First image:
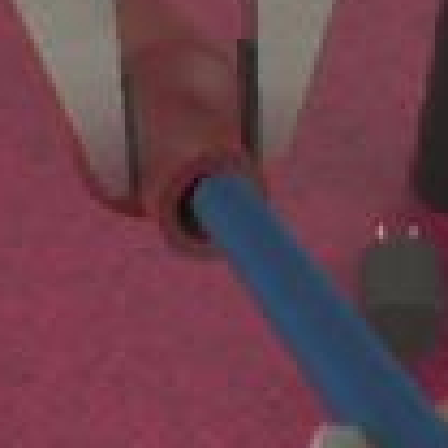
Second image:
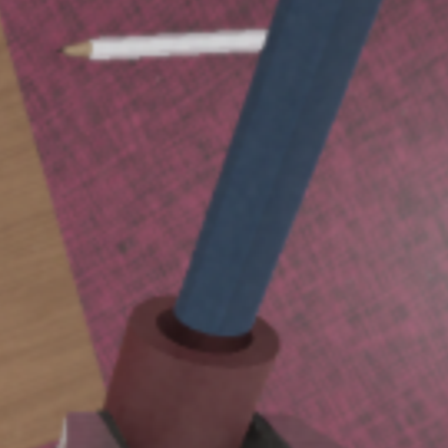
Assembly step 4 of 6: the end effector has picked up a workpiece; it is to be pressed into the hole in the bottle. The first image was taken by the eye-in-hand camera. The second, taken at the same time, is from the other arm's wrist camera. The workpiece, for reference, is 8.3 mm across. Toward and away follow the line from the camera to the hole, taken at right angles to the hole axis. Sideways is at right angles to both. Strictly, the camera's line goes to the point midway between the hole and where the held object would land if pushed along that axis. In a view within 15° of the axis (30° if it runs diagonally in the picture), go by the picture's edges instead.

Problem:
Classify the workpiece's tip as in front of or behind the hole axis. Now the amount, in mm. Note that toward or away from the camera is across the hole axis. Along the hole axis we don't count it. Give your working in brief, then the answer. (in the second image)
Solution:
The second image: tip at (212, 316), hole at (203, 329)
The first image: tip at (221, 199), hole at (213, 206)
Let g be the gap along the axis, d the offset away from the second image's camera, and s the offset to the right in the second image
s ≈ 0.4 mm
In the second image it looks 1.6 mm out along the axis: 0.88 g + 0.47 d = 1.6
In the first image it looks 1.5 mm across the axis (right is positive): -0.83 d - 0.55 s = 1.5
Solving: g = 2.9 mm, d = -2.1 mm
Final answer: 2.1 mm in front
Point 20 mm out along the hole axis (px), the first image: (248, 256)
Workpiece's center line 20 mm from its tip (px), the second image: (275, 145)
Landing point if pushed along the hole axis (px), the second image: (205, 338)
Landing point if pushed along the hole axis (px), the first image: (216, 192)
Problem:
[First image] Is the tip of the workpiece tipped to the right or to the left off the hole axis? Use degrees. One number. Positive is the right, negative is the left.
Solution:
0
